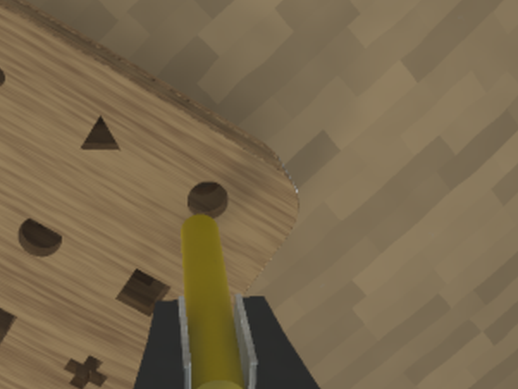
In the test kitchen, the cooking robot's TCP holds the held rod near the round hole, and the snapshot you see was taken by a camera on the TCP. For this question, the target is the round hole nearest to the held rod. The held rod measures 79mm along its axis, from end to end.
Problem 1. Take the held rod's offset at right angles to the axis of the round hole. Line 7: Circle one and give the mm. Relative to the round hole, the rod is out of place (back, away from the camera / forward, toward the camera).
Back, away from the camera, 7.3 mm
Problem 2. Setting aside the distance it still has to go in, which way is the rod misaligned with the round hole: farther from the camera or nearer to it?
Farther
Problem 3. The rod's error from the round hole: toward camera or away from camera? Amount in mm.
Away from camera, 7.3 mm.
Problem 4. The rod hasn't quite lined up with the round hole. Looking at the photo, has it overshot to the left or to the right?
It has overshot to the left.
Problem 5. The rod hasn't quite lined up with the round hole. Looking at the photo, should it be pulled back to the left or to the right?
It should be pulled back to the right.
